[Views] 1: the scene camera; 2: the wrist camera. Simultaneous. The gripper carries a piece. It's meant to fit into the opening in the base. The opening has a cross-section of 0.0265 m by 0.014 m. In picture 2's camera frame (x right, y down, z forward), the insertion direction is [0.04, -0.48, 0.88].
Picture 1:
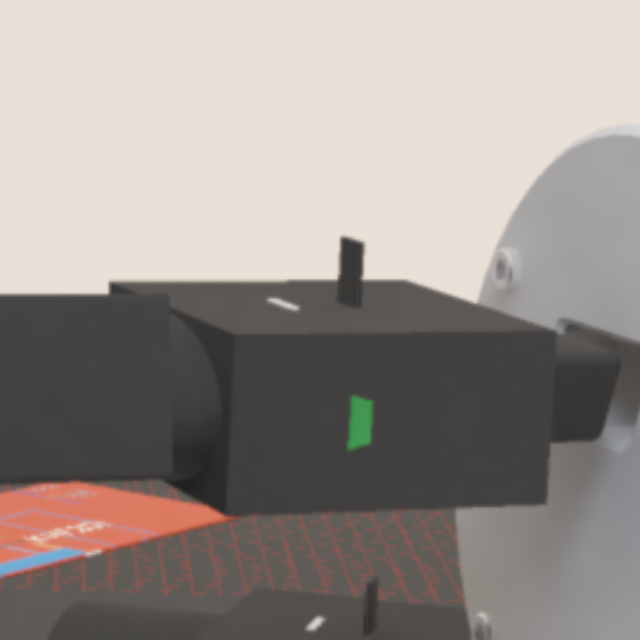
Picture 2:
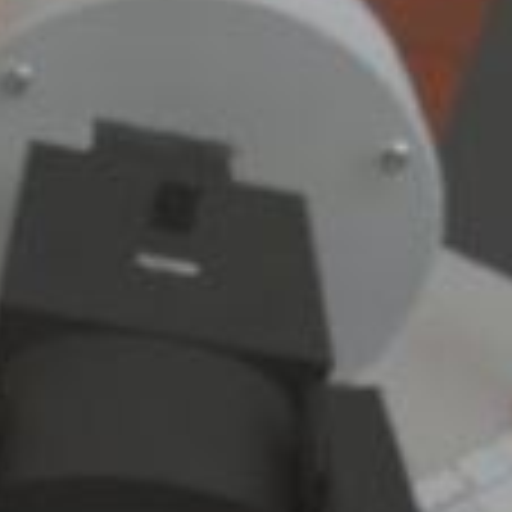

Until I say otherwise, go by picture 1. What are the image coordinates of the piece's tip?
(576, 385)

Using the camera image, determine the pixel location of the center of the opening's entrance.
(598, 386)

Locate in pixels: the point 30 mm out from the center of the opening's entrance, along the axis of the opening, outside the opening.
(403, 390)

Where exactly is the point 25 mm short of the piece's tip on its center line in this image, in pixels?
(414, 388)

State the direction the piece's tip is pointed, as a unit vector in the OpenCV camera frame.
[0.91, 0.02, 0.41]

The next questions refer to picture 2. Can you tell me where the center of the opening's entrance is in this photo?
(155, 168)

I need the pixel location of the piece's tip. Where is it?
(155, 176)

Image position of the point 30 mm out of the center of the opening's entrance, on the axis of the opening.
(153, 260)

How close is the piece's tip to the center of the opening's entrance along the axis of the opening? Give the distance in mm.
3.4 mm

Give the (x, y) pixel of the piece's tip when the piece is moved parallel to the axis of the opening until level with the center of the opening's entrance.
(155, 167)

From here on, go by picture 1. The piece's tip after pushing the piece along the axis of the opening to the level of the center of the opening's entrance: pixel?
(598, 384)

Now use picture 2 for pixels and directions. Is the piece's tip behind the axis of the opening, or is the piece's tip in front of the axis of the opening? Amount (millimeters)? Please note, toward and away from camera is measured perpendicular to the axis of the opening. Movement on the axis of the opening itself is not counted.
0.3 mm in front

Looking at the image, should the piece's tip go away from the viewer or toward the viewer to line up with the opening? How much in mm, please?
0.3 mm away
